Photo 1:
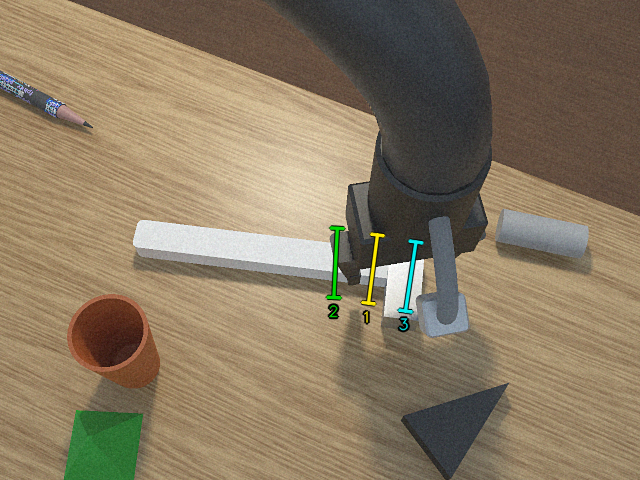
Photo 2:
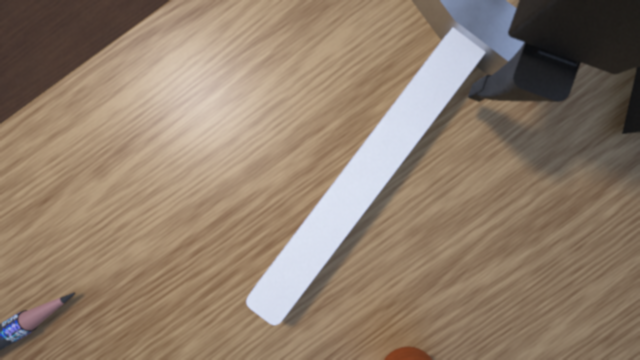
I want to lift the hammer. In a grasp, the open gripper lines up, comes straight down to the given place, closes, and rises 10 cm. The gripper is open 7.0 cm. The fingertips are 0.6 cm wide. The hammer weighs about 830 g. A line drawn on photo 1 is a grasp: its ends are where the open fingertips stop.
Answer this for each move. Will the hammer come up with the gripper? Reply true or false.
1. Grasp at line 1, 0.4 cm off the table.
true
